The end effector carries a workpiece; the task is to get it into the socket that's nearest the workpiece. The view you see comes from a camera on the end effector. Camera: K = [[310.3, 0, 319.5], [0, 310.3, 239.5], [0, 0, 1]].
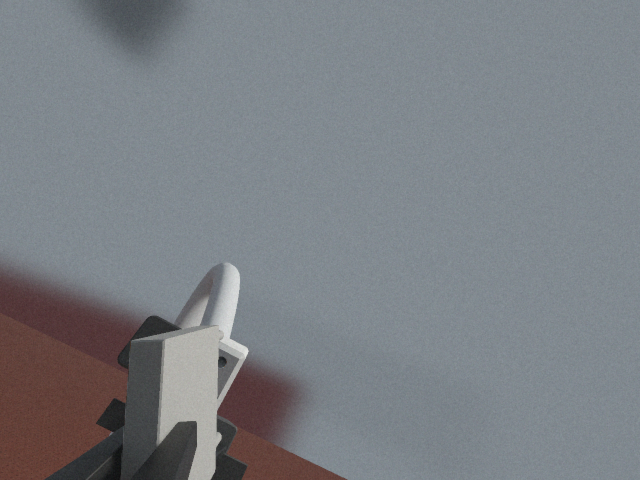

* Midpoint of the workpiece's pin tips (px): (218,384)
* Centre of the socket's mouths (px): (198,402)
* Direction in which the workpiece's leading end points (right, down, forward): [-0.03, 0.19, 0.98]
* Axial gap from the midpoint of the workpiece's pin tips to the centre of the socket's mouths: 19 mm
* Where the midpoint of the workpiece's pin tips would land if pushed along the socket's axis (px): (226,372)

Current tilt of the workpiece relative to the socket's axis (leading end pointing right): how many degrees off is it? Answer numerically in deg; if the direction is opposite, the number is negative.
5.8

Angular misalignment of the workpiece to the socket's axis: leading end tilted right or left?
Right

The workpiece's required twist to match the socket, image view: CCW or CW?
CW

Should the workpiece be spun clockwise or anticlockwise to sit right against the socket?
clockwise

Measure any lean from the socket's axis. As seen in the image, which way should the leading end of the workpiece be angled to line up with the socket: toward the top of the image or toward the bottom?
top

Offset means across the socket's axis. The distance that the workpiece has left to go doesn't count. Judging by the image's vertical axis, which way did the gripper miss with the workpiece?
Up

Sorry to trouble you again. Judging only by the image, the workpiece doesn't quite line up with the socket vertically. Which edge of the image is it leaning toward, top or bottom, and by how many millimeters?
Top, 13 mm
